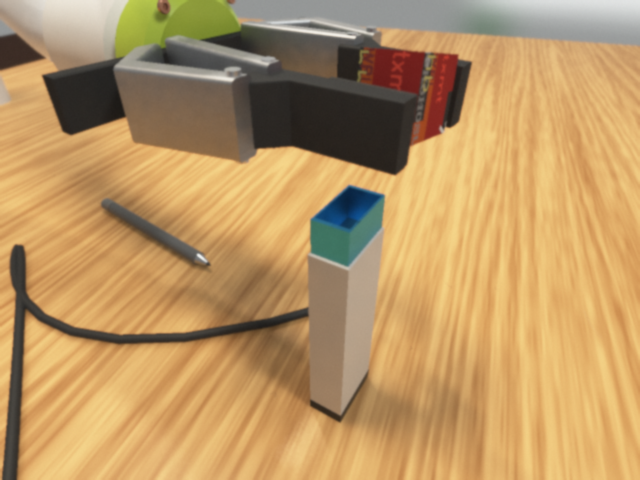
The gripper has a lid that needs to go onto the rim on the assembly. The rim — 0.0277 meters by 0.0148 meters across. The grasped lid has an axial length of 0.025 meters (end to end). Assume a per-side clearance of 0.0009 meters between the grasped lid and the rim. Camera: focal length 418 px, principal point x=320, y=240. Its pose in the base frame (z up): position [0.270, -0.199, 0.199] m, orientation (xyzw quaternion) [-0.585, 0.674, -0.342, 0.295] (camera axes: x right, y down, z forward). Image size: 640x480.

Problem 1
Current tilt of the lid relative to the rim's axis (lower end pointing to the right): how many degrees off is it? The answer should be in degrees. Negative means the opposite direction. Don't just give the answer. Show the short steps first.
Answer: Lower end at x=400, y=134
20 mm back along its center line: x=410, y=69
If it were straight, that would be at x=408, y=71
The difference has a component of 2.3 px to the right
At about 3.31 px/mm, that's 2.3 / 3.31 = 0.7 mm
Its top leans asin(0.7 / 20) = 2° that way, so its lower end points to the left
So: -2
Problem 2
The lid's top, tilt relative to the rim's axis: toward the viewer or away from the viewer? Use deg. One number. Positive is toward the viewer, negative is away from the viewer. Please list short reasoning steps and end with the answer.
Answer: If it were straight, the lid would be seen about 68° from end-on
It's seen about 80° from end-on
Its top leans 80 - 68 = 12° away from the viewer, so its lower end points toward the viewer
So: -12
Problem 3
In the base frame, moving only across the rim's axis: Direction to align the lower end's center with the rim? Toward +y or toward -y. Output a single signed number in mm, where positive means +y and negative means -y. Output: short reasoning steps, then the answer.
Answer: Move to the right ≈ -15.0 mm, along [-0.28, -0.96, 0.00]
Move away from the viewer ≈ -11.4 mm, along [0.96, -0.28, 0.00]
y: -15.0 × -0.96 + -11.4 × -0.28 = 17.6 mm
So: 17.6
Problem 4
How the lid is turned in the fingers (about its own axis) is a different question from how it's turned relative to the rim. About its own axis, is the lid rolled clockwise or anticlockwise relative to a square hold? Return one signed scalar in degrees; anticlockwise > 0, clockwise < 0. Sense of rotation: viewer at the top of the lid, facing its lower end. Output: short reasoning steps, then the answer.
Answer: Across its lower end, its midline runs from x=374, y=130 to x=428, y=139
Square in the fingers, that would run from x=375, y=130 to x=428, y=139
So it's rolled about 2° anticlockwise
So: 2
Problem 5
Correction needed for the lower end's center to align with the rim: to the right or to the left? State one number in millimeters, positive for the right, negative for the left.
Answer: -15.0
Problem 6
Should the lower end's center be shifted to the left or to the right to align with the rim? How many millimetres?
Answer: 15.0 mm left
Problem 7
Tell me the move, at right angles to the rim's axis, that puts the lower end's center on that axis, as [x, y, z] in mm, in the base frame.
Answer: [-6.7, 17.7, 0.0]
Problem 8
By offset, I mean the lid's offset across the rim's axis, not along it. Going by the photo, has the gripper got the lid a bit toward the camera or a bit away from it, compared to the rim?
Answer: A bit away from the camera, 11.4 mm.
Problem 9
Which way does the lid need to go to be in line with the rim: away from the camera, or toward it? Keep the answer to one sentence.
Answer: It needs to go toward the camera.
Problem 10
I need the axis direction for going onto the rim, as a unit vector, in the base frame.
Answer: [0.00, 0.00, -1.00]
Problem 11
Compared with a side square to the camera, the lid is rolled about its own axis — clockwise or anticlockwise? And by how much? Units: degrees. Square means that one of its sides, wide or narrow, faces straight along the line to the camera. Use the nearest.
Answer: 21 degrees clockwise
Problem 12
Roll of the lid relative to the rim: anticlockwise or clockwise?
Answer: Clockwise
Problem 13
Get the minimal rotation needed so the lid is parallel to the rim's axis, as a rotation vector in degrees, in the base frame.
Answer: [-5, -11, 0]
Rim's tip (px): x=349, y=206
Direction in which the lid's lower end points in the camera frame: [-0.07, 0.90, 0.42]
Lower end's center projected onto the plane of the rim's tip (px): x=393, y=193
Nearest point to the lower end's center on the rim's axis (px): x=352, y=146
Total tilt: 12 degrees
